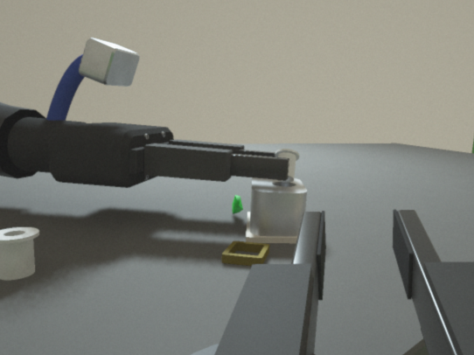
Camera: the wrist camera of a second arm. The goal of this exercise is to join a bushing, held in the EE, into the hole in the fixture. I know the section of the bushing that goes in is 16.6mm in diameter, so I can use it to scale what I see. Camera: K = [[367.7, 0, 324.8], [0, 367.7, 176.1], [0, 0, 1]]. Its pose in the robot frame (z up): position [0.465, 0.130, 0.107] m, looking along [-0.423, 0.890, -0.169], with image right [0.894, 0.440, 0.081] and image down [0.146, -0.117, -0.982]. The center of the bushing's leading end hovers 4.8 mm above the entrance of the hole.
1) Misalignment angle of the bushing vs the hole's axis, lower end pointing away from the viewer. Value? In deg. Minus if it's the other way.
-34

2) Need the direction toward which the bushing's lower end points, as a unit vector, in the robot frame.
[0.26, -0.50, -0.83]

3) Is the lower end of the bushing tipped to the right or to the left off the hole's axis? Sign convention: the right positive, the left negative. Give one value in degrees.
-2

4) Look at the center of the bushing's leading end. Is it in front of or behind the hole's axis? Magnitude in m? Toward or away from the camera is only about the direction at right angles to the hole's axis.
Can't tell exactly from this view: probably between 0.0130 m in front and 0.0070 m behind. A closer look or another angle would help.

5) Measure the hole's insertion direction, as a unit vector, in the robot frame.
[0.00, 0.00, -1.00]
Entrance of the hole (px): (284, 184)
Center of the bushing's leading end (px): (284, 178)
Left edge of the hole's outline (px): (273, 183)
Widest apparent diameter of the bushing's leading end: 19 px
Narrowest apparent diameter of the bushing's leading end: 7 px
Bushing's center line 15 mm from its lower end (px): (286, 163)
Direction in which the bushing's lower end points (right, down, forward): [-0.05, 0.91, -0.42]
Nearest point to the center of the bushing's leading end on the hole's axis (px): (284, 178)
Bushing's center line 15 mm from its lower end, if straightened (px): (285, 162)
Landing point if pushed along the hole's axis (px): (284, 184)
